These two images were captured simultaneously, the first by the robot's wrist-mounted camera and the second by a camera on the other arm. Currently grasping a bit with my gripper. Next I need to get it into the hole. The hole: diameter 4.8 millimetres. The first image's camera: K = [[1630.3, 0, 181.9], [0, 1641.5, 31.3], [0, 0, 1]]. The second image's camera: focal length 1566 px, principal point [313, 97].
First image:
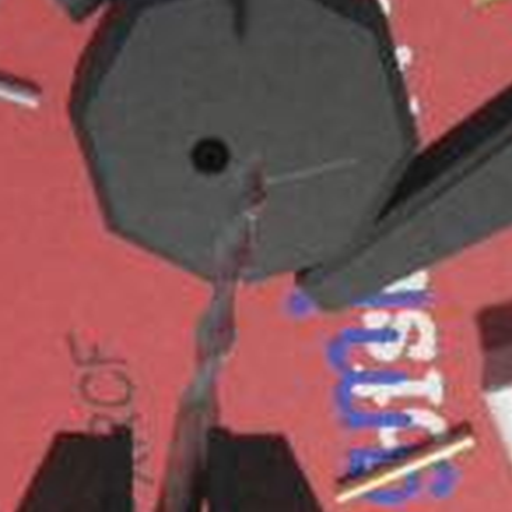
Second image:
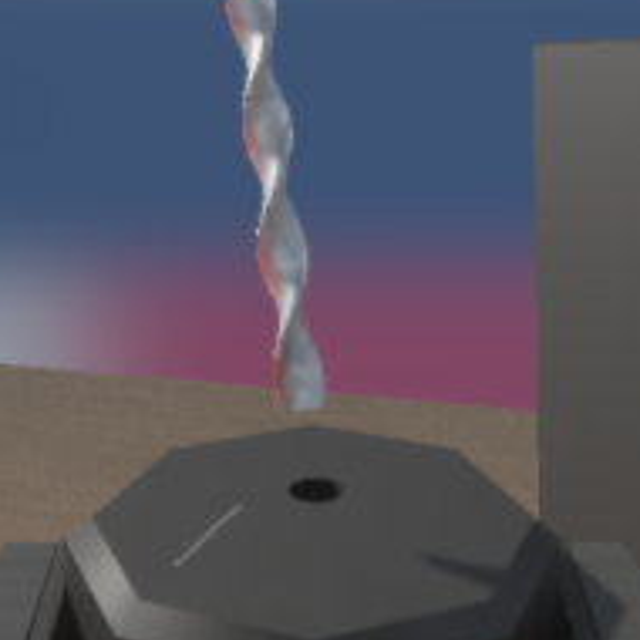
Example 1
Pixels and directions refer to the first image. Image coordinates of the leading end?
[253, 167]
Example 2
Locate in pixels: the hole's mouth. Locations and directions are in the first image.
[210, 155]
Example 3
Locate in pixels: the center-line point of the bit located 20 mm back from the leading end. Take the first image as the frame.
[226, 293]
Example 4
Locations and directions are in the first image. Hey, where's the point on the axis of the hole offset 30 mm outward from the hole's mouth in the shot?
[217, 263]
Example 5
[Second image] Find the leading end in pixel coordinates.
[302, 408]
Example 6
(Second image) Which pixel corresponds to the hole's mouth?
[316, 490]
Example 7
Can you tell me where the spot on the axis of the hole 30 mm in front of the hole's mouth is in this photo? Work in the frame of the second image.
[316, 153]
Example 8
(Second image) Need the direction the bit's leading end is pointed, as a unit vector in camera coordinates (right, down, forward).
[0.13, 0.98, -0.12]
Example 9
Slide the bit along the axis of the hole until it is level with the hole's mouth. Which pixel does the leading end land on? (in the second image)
[302, 517]
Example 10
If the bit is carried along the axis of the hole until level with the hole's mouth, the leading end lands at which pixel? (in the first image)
[249, 137]
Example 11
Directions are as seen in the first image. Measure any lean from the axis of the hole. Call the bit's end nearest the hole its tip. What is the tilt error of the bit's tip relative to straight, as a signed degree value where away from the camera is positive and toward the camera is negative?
-17°
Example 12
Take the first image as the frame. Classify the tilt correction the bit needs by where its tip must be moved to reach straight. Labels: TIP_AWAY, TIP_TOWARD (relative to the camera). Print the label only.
TIP_AWAY
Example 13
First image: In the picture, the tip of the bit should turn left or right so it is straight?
left
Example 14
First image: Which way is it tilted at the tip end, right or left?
right
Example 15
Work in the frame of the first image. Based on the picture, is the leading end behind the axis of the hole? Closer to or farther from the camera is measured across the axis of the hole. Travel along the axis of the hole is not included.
no
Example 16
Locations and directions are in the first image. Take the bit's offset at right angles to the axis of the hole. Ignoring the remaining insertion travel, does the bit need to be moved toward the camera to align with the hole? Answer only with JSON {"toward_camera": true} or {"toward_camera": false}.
{"toward_camera": false}
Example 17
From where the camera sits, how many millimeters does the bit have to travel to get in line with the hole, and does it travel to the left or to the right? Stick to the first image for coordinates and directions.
4.7 mm, to the left
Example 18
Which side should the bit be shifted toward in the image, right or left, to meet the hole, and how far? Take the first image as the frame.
Left, 4.7 mm
